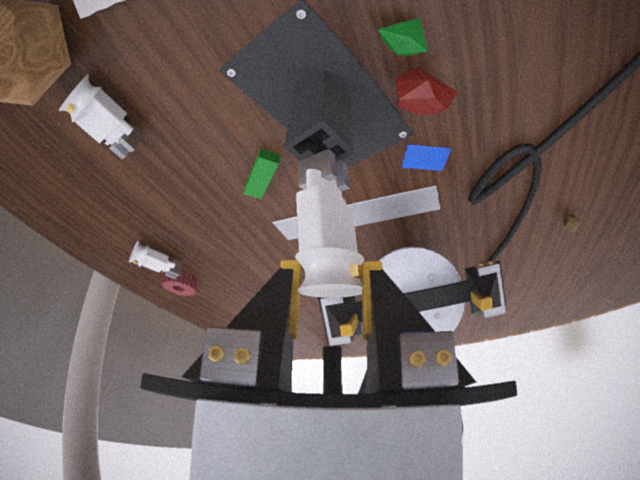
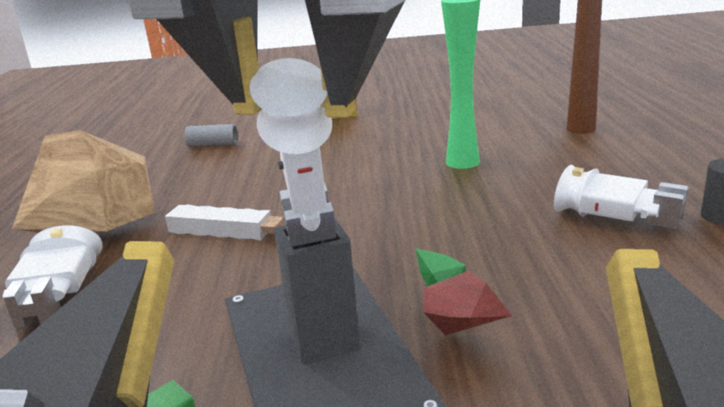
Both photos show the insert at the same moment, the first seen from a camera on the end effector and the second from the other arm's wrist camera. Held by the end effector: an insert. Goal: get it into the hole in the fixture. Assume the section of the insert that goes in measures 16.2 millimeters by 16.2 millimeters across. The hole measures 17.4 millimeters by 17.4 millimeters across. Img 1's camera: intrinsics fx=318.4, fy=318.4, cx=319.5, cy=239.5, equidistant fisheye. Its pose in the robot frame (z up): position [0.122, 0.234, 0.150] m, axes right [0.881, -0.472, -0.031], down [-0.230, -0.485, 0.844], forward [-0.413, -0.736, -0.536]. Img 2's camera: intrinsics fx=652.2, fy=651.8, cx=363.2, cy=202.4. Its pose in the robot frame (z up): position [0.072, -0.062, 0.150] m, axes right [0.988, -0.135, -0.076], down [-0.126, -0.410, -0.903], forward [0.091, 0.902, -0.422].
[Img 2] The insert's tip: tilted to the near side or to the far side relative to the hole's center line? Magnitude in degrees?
14.7° to the far side
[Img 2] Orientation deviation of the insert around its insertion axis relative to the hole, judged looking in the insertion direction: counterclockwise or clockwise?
clockwise
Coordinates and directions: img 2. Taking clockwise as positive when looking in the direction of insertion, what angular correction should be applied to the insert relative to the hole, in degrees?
-6.6°
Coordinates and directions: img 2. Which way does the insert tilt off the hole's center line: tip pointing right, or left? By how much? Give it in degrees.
1.0° right
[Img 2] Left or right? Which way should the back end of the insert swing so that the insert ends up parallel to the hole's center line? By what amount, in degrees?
1.0° right
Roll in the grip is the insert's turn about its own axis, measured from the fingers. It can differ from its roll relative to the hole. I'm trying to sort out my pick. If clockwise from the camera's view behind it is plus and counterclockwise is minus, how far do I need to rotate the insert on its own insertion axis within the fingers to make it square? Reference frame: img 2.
30.5°
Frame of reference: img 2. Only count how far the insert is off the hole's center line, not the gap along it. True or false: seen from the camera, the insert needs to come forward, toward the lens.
False
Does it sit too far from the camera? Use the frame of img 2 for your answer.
No.
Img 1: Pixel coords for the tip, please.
x=322, y=162
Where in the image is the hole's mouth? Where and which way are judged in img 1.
x=319, y=149
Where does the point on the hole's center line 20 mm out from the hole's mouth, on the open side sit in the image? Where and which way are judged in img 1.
x=317, y=181
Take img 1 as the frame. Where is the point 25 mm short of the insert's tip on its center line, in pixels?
x=327, y=213
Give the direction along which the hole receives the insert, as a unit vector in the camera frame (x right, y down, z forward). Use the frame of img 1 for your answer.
[0.03, -0.84, 0.54]
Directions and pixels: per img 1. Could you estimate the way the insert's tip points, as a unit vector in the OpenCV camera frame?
[-0.07, -0.94, 0.32]
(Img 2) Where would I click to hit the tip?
x=309, y=228
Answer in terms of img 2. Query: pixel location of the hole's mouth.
x=311, y=234
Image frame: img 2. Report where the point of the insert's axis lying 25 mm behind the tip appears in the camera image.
x=301, y=172
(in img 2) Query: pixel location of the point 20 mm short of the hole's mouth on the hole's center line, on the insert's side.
x=305, y=184
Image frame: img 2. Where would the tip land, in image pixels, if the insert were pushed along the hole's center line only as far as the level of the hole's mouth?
x=311, y=239
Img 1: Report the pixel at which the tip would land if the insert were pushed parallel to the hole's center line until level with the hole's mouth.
x=322, y=155
